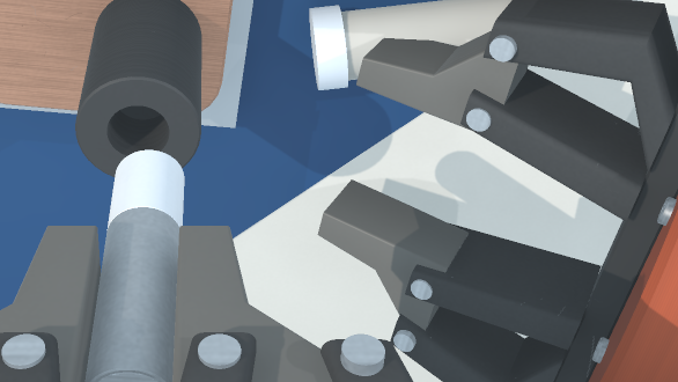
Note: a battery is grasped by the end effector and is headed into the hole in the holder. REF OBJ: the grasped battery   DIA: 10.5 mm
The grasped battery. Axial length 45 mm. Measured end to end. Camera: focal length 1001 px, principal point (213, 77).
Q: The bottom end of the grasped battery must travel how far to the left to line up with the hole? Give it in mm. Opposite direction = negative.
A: +3
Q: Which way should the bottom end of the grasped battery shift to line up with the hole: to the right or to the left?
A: left
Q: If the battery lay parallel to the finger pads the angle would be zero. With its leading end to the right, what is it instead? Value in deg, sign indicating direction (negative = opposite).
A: 0
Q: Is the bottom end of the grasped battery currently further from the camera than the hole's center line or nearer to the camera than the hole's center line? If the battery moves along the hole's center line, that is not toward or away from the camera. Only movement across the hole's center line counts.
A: nearer
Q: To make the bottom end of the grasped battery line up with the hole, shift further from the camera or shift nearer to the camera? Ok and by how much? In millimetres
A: 8 mm further
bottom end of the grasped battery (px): (149, 177)
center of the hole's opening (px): (138, 132)
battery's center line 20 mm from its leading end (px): (141, 264)
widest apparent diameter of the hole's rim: 63 px
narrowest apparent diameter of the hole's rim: 52 px
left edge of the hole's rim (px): (106, 129)
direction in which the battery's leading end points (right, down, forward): [0.00, -0.50, 0.87]
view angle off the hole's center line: 34°
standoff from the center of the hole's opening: 24 mm
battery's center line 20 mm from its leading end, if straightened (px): (142, 265)
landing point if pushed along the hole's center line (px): (156, 95)
